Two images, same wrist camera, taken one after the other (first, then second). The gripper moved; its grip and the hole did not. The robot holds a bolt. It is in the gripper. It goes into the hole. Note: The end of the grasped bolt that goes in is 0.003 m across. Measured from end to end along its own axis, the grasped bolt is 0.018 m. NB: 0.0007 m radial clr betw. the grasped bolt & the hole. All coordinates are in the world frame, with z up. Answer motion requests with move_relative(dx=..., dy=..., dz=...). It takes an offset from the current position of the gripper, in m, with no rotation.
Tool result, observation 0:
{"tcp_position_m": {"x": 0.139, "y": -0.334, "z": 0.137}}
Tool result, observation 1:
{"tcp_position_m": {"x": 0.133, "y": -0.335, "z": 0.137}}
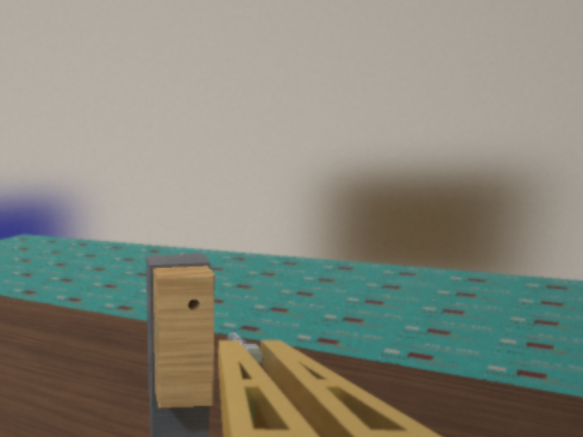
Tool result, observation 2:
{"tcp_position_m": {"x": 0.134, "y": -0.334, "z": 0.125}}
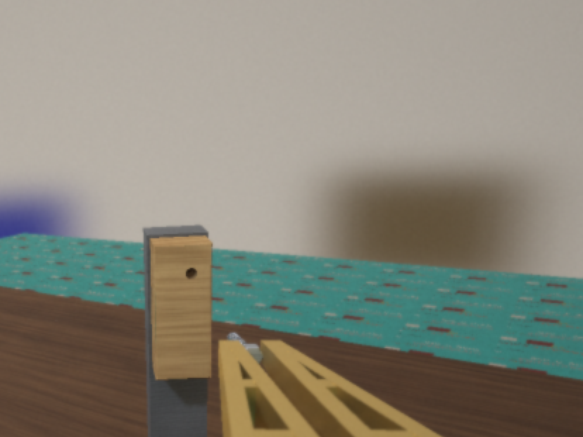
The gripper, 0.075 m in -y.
move_relative(dx=0.000, dy=-0.075, dz=0.000)
